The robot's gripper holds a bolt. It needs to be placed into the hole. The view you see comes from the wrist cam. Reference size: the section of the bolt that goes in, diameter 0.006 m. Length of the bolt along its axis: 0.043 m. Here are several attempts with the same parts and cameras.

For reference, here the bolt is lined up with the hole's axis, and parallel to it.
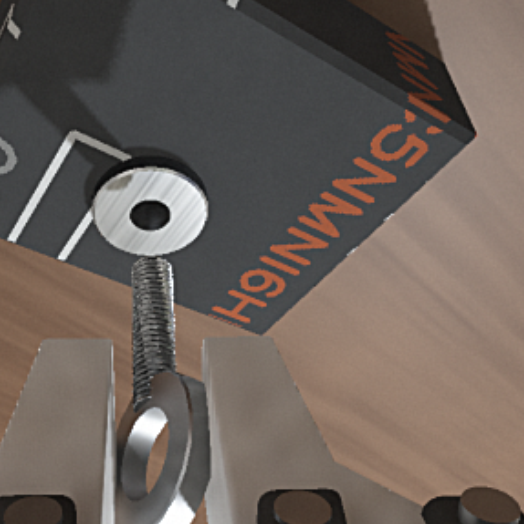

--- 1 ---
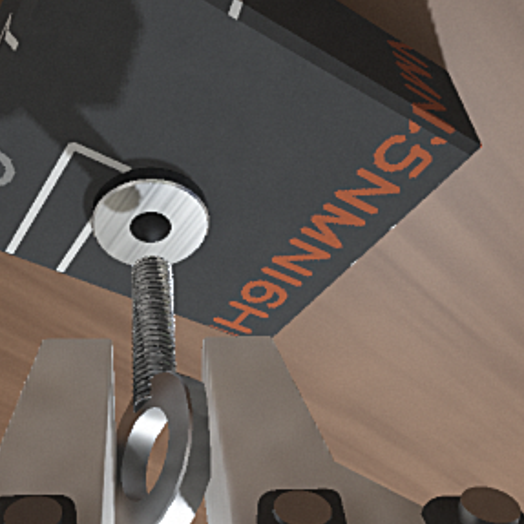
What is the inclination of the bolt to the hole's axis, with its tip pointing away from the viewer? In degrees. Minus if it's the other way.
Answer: 0
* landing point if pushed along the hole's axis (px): [150, 227]
